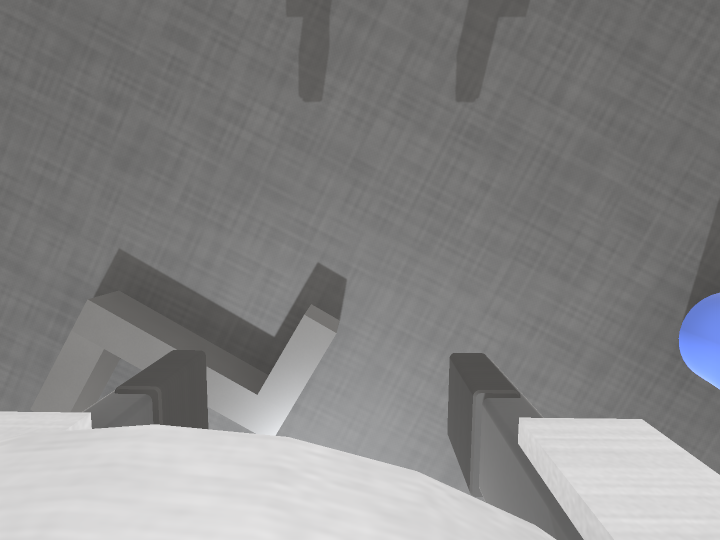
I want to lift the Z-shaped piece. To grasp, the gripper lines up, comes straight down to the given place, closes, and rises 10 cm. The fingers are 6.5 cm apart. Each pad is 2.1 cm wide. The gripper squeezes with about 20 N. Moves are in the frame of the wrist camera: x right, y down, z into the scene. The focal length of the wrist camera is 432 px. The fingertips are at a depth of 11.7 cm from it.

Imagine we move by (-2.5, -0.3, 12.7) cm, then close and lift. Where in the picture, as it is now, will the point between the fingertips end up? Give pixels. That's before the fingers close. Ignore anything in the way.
(299, 323)

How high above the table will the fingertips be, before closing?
0.5 cm

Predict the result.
It's held firmly, and lifts cleanly.

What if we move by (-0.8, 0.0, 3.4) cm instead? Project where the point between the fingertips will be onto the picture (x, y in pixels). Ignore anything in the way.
(312, 365)

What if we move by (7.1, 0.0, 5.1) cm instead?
(521, 355)

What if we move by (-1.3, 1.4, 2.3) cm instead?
(291, 415)

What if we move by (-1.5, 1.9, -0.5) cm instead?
(268, 471)
